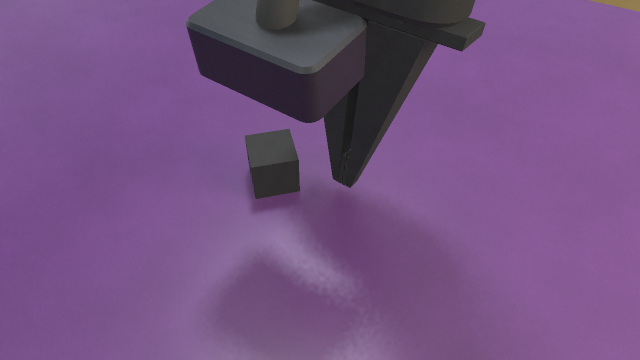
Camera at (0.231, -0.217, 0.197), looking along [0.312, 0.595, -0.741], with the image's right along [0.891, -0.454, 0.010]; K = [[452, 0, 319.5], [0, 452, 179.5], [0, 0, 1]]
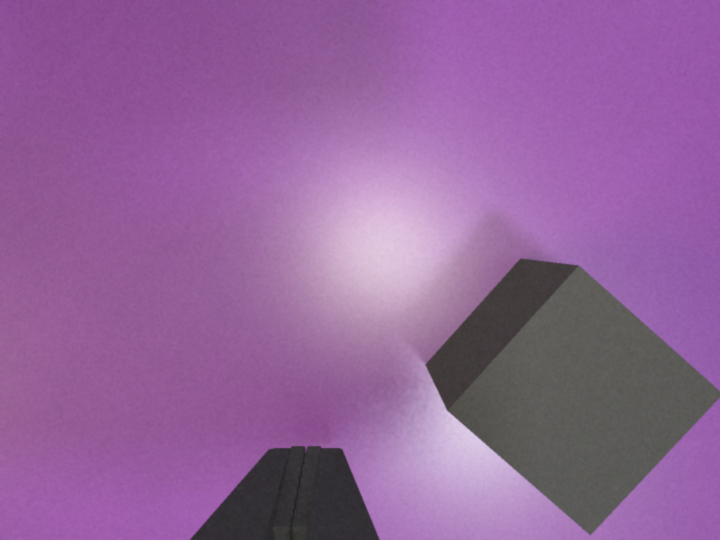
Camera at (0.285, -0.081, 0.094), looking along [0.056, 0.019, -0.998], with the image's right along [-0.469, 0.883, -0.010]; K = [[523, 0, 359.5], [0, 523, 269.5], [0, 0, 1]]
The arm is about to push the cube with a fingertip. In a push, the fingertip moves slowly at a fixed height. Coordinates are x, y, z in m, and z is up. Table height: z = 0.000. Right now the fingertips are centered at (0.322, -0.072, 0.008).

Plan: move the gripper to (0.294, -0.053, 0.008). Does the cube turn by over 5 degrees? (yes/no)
yes
